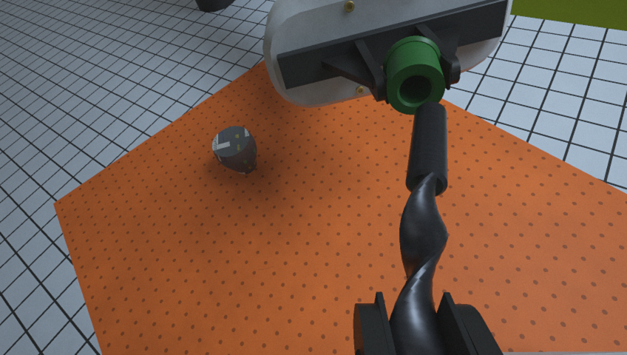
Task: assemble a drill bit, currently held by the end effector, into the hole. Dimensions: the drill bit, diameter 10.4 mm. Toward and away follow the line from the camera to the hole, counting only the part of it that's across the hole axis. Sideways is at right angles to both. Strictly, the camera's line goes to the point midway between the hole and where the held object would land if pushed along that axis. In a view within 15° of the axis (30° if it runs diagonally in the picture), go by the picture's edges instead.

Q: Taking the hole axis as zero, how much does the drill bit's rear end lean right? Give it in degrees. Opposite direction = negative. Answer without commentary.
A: -7.3
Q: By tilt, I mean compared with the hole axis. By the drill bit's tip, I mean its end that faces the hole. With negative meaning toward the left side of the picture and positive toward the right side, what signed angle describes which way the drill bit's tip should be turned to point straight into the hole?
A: -7.3°
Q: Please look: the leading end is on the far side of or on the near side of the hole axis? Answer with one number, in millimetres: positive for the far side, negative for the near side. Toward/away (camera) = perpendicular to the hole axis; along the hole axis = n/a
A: 2.3
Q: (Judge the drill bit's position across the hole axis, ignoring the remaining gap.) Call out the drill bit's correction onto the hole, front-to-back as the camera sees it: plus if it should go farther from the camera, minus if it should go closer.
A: -2.3 mm
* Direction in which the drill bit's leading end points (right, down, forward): [0.31, -0.65, 0.69]
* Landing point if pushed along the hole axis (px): (426, 93)
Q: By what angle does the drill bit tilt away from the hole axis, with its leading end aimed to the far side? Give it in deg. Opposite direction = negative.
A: 3.4
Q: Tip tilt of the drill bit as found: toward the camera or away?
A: As found, the tip is tilted 3.4° away from the camera.
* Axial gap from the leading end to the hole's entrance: 14.0 mm
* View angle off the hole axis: 28.6°
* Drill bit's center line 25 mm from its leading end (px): (427, 158)
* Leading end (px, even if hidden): (430, 113)
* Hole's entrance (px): (415, 91)
